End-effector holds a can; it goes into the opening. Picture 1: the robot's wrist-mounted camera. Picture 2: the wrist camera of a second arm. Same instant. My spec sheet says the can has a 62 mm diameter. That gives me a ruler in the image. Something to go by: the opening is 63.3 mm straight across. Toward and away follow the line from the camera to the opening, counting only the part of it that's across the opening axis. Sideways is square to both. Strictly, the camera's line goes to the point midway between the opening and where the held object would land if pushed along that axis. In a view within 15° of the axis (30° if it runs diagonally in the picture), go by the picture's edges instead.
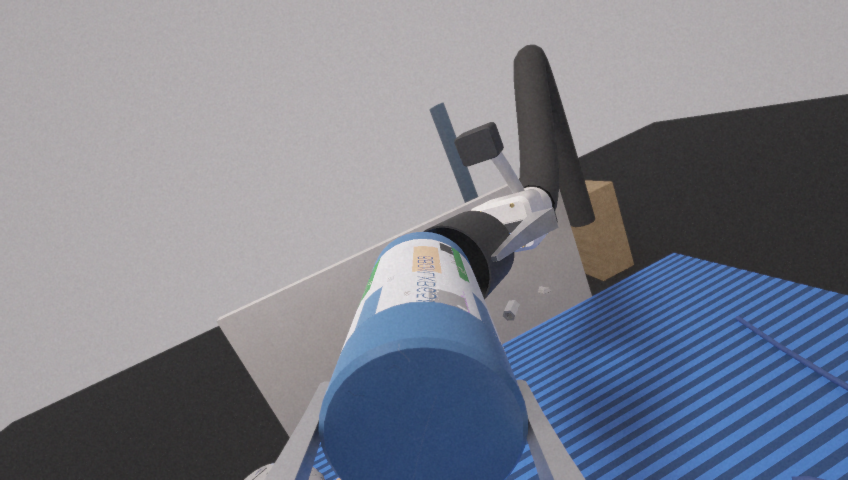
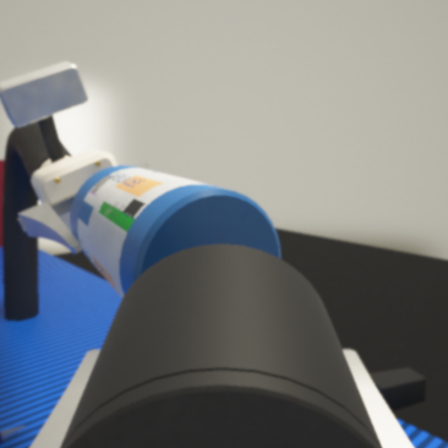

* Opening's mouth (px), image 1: x=446, y=270
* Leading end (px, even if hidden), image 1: x=422, y=279
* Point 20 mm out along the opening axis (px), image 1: x=434, y=280
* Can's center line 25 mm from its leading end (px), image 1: x=422, y=295
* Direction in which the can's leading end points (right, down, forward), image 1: [-0.01, -0.25, 0.97]
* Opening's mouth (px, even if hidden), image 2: x=221, y=346
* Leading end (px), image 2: x=215, y=272
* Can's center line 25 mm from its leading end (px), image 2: x=188, y=255
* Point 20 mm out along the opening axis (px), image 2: x=221, y=310
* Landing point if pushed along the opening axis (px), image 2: x=213, y=327
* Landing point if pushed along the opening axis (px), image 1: x=447, y=262
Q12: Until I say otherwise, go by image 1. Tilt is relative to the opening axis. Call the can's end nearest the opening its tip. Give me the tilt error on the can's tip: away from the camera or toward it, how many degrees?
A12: Away from the camera, 24°
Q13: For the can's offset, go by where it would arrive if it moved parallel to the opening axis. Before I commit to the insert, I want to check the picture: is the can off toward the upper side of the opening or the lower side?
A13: It's off toward the upper side in the picture.
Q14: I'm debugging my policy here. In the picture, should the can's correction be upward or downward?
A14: Downward
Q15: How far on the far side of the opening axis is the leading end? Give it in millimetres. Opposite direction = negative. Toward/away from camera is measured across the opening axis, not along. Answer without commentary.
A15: -4
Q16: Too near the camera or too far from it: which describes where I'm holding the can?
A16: Too near the camera.
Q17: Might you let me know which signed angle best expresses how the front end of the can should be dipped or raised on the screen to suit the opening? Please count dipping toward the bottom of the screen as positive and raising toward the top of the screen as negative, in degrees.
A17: +17°
